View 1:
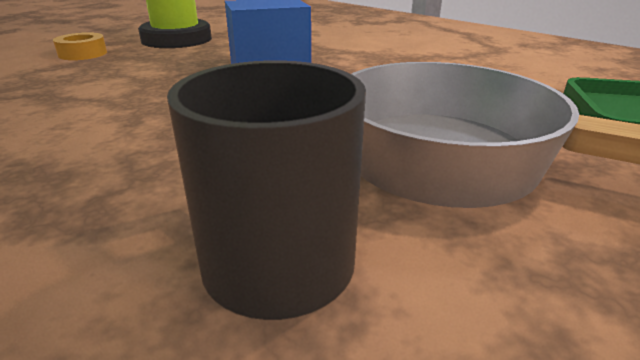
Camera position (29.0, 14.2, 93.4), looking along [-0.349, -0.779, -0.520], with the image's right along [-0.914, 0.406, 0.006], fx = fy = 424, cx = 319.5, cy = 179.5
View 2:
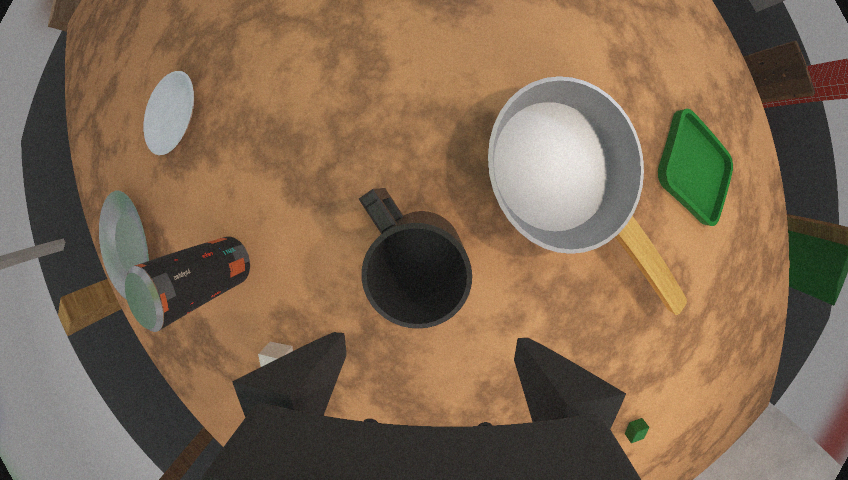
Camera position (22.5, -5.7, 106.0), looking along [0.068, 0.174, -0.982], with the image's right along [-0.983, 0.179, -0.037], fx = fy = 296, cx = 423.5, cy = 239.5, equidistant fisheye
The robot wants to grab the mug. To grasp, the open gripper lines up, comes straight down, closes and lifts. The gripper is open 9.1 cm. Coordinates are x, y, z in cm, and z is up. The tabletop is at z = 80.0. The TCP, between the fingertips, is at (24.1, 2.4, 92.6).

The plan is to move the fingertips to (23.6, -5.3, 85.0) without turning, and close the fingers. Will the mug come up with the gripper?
Yes.

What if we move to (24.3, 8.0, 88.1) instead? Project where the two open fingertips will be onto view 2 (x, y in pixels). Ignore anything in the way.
(380, 377) and (502, 379)

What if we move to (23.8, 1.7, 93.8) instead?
(339, 343) and (525, 348)
